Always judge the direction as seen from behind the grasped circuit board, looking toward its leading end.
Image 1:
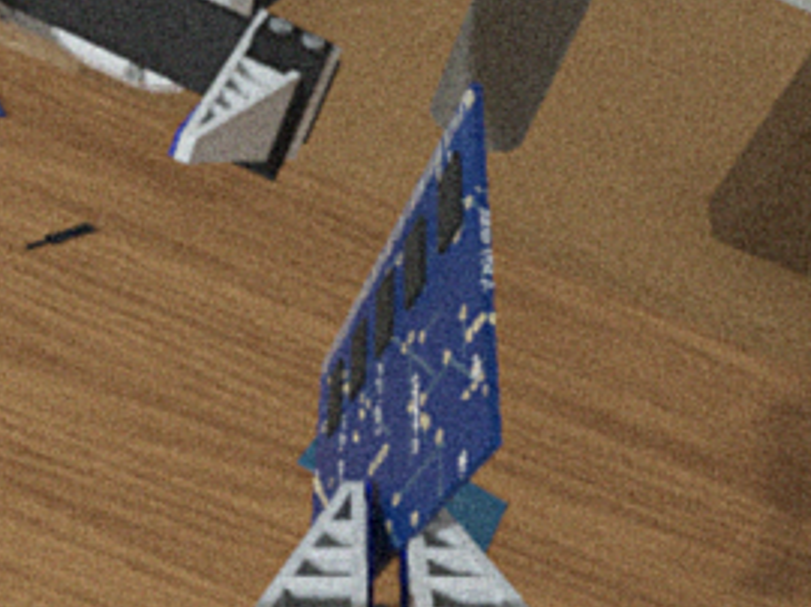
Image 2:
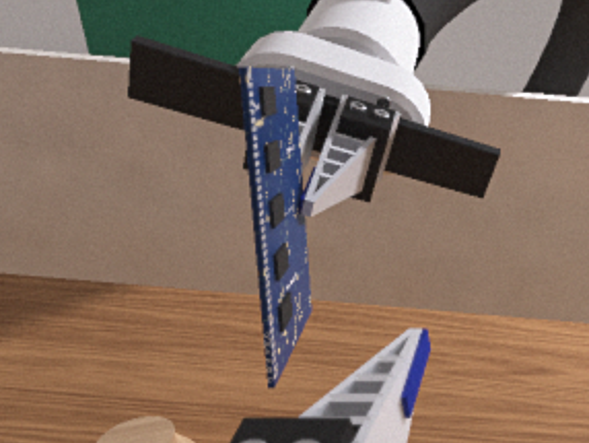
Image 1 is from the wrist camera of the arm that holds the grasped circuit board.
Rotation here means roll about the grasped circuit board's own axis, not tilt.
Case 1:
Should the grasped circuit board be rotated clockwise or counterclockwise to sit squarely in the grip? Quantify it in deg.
counterclockwise, 17 deg
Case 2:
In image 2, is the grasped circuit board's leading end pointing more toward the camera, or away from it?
toward
